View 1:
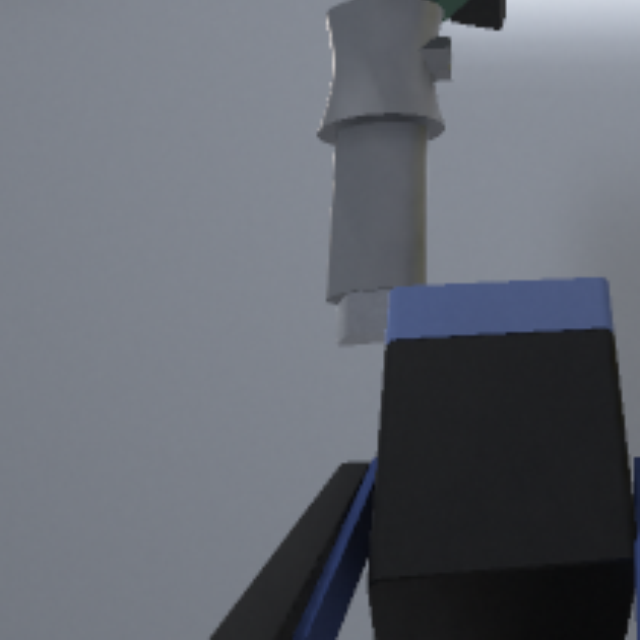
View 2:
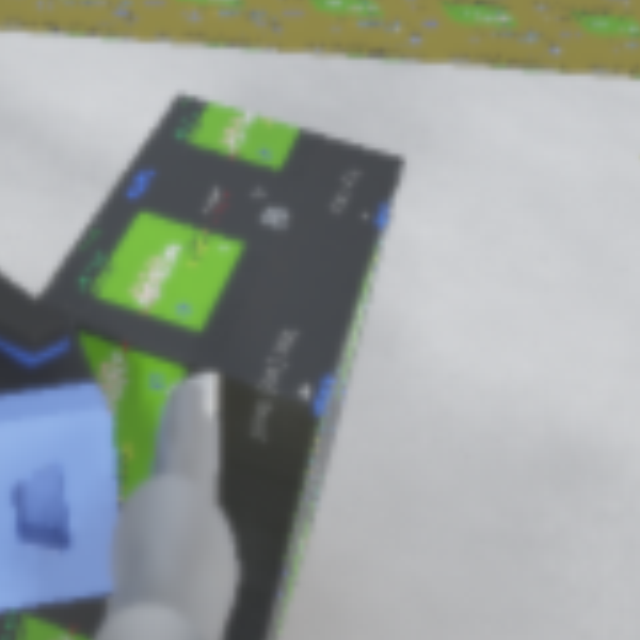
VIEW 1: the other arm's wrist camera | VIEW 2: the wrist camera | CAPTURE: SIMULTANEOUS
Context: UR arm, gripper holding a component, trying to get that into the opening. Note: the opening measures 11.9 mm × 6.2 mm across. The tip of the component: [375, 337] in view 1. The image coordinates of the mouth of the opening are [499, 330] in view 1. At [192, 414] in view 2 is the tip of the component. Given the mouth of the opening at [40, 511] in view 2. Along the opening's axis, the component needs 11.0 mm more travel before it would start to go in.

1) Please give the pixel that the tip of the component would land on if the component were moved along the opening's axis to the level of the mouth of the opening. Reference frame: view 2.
[171, 370]
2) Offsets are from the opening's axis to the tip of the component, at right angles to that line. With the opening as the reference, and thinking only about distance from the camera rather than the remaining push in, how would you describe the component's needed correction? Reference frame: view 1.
Closer to the camera
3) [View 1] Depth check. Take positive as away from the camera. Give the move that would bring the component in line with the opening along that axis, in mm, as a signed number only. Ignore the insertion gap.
-18
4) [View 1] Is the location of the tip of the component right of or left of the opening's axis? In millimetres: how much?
15 mm left
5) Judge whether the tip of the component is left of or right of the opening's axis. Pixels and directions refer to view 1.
Left
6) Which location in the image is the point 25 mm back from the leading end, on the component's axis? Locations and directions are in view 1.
[380, 161]
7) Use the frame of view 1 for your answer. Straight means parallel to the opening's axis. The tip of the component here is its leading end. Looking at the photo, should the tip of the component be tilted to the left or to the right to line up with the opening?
To the left.
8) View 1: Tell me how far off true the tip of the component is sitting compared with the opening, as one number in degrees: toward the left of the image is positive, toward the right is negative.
-2°
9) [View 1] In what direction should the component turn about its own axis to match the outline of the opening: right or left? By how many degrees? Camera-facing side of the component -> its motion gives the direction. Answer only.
3° right
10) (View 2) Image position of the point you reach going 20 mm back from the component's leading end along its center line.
[179, 510]
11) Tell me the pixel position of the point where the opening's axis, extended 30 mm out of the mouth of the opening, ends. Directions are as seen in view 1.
[495, 136]
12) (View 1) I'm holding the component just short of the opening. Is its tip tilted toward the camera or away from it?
Away from the camera.
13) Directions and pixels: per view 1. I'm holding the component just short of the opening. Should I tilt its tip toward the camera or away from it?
Toward the camera.
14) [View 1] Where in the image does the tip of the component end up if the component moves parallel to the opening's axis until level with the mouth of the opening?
[369, 417]
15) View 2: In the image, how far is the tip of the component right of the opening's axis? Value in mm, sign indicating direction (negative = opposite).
21
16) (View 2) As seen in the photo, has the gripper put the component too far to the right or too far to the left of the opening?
It has put it too far to the right.
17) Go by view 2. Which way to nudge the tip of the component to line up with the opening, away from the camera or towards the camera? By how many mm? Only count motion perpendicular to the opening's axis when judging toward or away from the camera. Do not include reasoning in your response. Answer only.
11 mm away
